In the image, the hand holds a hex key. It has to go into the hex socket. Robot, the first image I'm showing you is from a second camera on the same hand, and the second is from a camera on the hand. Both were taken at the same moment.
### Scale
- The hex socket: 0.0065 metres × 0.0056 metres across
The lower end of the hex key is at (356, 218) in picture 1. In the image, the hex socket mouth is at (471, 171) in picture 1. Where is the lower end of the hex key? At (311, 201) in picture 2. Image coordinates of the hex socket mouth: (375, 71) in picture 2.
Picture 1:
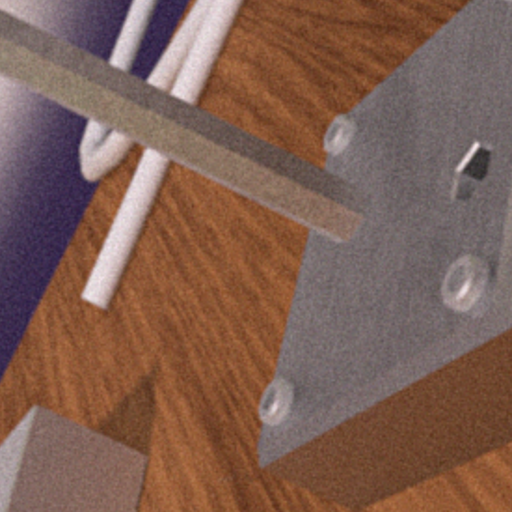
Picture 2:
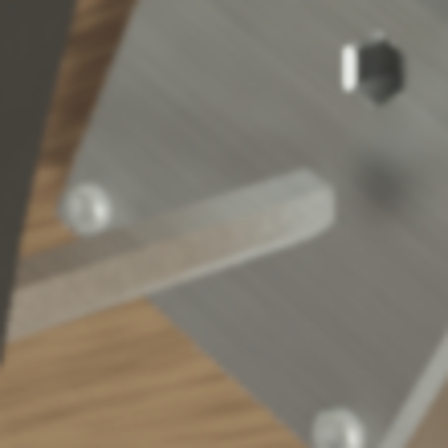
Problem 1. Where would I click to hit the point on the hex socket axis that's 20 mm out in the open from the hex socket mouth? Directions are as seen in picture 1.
(283, 82)
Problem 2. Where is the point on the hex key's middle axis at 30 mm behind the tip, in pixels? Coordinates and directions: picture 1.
(89, 86)
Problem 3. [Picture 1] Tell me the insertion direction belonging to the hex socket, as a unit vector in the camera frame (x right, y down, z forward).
[0.91, 0.42, 0.03]
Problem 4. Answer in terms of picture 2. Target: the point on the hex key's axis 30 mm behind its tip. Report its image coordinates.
(75, 280)
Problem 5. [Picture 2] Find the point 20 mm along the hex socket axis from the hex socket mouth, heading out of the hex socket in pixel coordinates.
(228, 116)
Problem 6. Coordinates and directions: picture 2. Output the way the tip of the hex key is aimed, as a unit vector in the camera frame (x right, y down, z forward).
[0.77, -0.28, 0.57]
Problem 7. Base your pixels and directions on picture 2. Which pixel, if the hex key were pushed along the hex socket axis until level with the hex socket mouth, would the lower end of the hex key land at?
(349, 188)
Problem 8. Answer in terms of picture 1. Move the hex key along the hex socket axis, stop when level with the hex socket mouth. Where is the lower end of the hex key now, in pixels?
(404, 241)
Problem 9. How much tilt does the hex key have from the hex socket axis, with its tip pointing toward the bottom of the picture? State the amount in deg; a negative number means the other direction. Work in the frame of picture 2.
1
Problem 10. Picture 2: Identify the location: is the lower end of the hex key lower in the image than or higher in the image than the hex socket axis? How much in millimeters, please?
lower, 9.3 mm
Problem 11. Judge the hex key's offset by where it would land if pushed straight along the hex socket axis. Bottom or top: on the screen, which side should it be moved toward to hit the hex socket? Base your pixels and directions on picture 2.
top
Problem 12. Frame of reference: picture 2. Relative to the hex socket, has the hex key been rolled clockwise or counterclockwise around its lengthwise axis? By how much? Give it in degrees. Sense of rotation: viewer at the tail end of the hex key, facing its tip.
counterclockwise, 4°
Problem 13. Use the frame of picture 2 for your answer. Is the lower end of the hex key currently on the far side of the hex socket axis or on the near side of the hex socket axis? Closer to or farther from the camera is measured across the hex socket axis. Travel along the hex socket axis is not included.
far side
